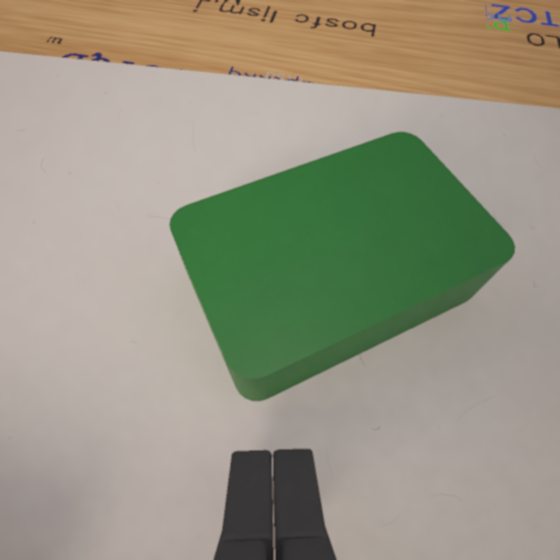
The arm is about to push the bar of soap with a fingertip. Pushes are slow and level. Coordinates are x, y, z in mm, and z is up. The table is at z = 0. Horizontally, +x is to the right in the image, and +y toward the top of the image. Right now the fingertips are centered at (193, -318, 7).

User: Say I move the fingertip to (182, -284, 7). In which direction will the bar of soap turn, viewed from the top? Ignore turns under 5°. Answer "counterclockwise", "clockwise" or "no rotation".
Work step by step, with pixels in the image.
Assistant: The push goes from (272, 482) to (235, 337).
In the image, it goes mostly up.
The center of mass is at (334, 256). Projected to the push's height, it's at (332, 265).
The push's line passes left of the center of mass.
Pushing up, left of the center of mass, turns it clockwise.
Answer: clockwise
